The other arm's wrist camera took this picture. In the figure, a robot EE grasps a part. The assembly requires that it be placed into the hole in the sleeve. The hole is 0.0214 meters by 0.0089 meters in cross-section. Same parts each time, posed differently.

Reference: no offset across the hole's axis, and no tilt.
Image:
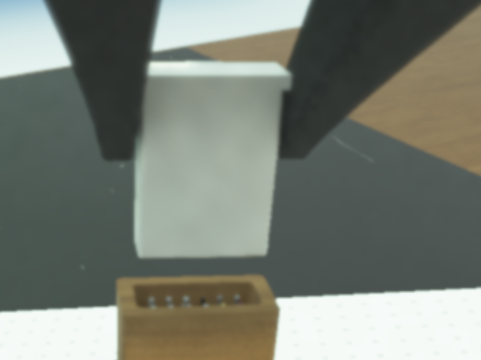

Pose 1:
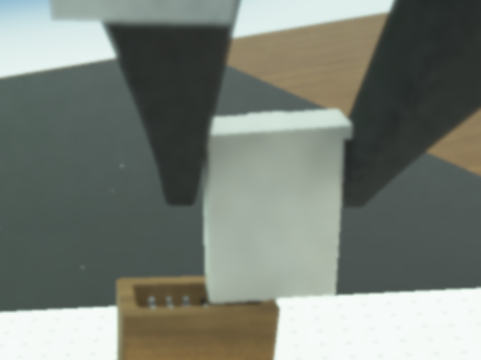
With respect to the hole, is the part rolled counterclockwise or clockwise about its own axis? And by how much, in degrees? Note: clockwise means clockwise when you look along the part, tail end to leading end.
Clockwise, 4.3°
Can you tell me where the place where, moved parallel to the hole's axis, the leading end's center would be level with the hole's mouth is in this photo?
(268, 294)
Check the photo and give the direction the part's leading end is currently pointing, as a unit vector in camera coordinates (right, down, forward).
[0.06, 0.87, 0.49]

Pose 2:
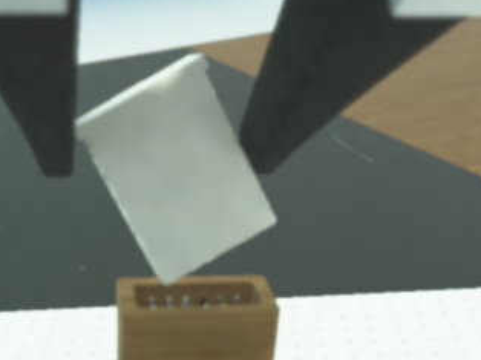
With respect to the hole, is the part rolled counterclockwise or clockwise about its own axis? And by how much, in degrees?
Counterclockwise, 6.5°
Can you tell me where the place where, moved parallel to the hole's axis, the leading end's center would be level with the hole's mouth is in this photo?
(212, 293)
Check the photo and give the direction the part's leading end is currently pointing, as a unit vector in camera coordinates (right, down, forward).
[0.47, 0.82, 0.34]

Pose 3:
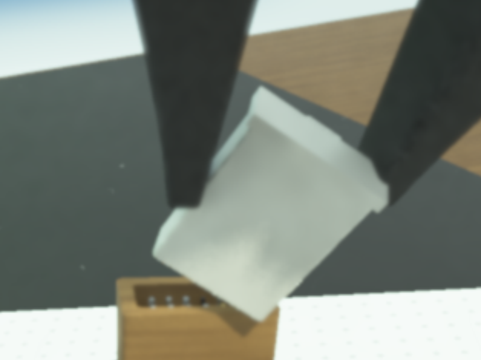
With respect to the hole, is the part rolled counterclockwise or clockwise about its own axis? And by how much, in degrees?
Clockwise, 14.9°
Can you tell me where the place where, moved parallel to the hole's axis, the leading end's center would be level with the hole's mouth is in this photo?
(208, 307)
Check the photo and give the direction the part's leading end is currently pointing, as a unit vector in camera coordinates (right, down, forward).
[-0.49, 0.60, 0.63]

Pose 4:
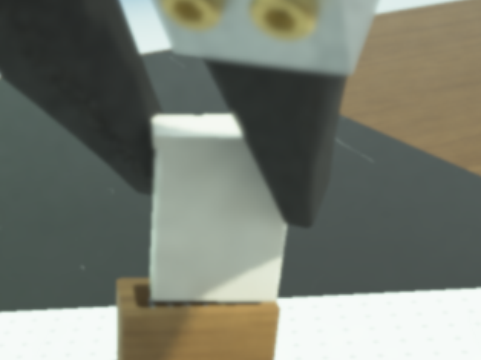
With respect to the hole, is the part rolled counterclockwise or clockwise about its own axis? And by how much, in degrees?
Clockwise, 3.3°
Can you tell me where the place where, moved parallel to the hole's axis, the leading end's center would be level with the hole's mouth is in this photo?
(211, 291)
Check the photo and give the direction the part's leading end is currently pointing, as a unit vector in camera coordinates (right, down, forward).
[-0.03, 0.84, 0.54]

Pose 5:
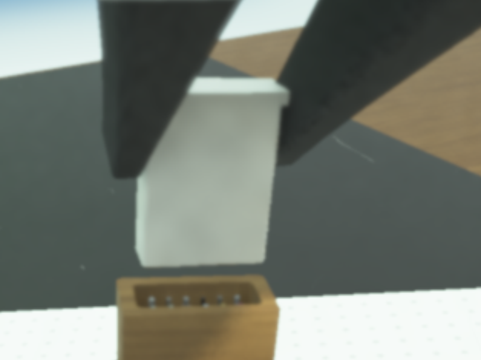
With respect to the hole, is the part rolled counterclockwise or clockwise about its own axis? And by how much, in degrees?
Counterclockwise, 3.1°
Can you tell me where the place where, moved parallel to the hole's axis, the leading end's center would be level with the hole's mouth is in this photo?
(197, 283)
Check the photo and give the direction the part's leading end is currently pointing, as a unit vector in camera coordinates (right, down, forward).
[-0.03, 0.88, 0.48]

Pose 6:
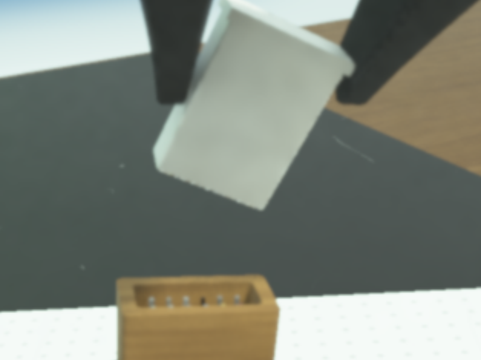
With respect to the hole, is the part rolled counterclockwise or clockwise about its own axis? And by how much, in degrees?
Clockwise, 0.7°
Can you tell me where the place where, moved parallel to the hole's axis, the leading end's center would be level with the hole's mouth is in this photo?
(202, 259)
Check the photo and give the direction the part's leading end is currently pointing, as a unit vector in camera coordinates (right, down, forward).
[-0.41, 0.75, 0.51]

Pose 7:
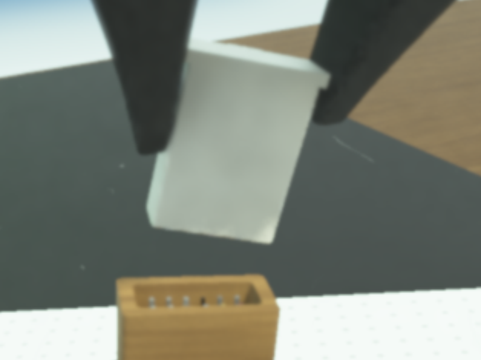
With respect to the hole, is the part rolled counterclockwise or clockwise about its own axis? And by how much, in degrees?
Counterclockwise, 0.5°
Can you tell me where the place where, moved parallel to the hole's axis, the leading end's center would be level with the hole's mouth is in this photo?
(204, 280)
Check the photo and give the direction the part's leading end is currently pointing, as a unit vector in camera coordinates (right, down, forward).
[-0.20, 0.85, 0.48]
